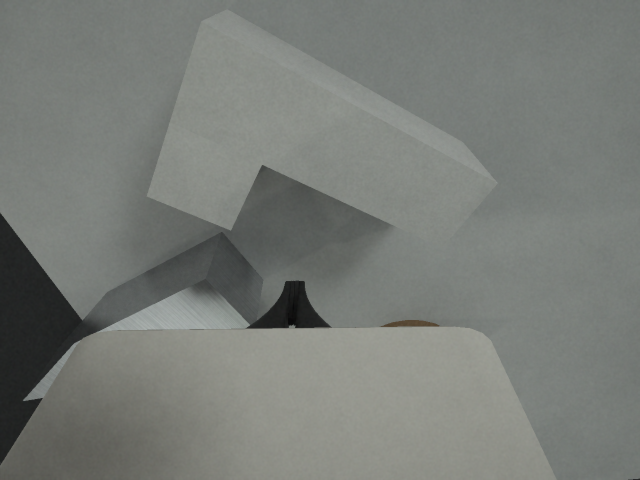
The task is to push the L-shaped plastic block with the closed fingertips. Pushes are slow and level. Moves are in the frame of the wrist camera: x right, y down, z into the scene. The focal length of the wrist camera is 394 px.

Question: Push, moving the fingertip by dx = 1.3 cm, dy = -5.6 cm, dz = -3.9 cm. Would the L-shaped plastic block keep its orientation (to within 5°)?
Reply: No

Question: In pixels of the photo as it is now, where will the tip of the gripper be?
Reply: [328, 128]

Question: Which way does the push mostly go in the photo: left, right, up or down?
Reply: up

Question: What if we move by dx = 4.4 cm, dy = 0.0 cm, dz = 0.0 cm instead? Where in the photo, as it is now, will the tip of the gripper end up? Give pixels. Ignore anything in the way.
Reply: [396, 283]

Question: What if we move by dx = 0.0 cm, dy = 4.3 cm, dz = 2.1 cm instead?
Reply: [297, 368]

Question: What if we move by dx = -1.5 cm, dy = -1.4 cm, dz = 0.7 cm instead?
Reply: [262, 250]

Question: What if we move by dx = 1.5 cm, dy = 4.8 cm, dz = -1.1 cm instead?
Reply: [331, 405]

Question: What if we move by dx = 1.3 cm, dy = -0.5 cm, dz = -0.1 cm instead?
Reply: [326, 272]
